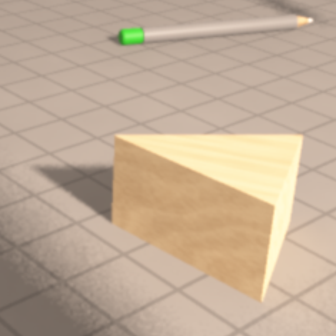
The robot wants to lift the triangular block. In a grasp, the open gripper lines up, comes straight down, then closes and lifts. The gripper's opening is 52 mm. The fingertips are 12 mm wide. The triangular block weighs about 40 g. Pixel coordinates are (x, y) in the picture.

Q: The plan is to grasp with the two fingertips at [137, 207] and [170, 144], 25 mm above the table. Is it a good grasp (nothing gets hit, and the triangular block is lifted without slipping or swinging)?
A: Yes.
